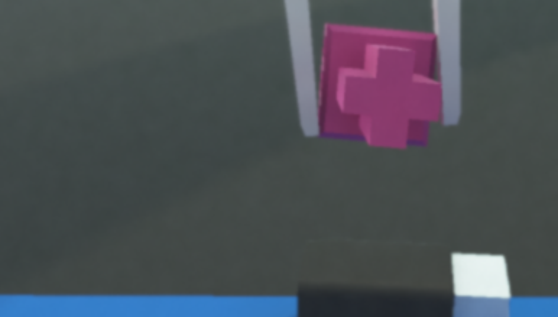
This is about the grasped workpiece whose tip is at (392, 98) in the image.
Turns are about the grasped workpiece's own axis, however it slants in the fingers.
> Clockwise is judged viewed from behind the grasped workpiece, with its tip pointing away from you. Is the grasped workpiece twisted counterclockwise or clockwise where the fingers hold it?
Counterclockwise
